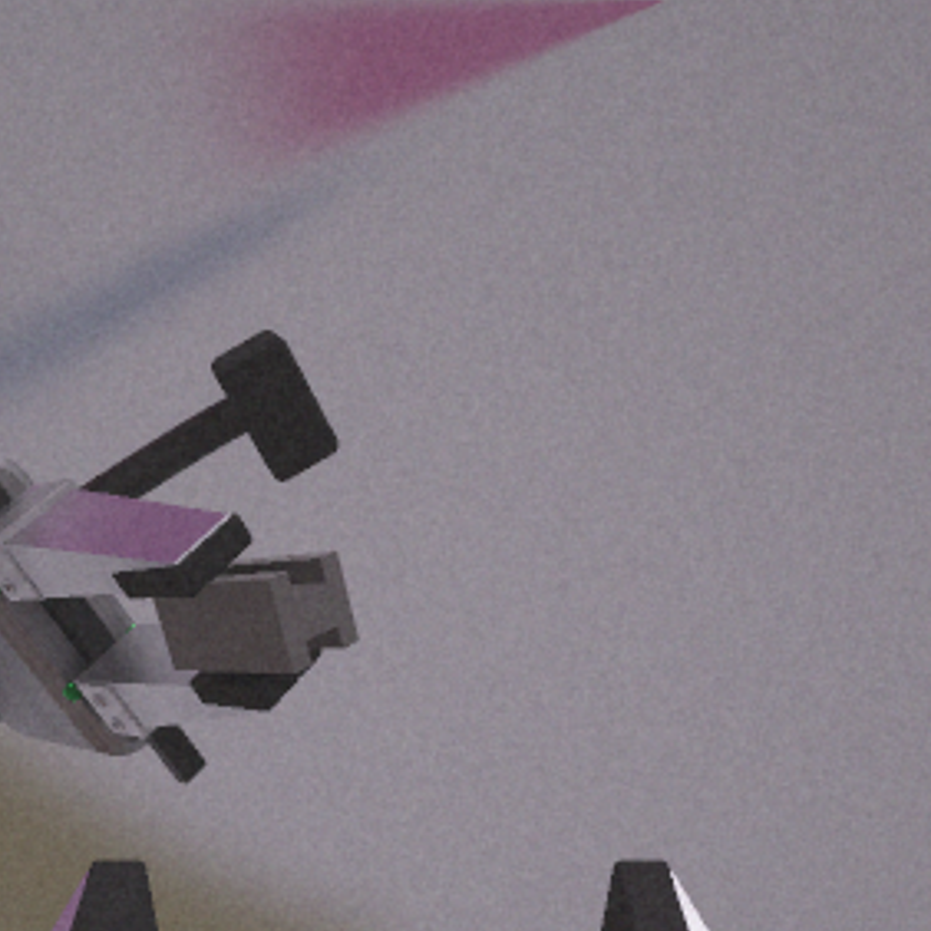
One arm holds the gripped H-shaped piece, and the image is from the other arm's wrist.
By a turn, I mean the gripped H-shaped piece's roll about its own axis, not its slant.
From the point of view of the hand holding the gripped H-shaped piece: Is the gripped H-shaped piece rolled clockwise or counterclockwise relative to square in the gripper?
Counterclockwise
